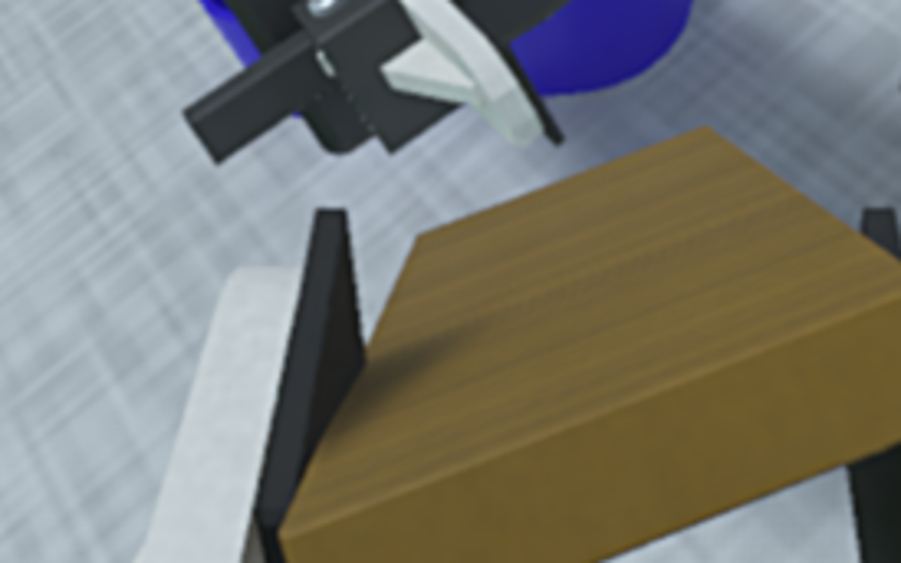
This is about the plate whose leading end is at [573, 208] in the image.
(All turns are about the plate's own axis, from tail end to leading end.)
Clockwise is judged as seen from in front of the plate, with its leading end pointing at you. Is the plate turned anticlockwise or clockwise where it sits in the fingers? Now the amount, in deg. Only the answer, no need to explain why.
20 degrees clockwise

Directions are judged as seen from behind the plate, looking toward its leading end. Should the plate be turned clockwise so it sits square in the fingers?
yes

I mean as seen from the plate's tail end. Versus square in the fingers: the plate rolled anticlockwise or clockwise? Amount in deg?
20 degrees anticlockwise
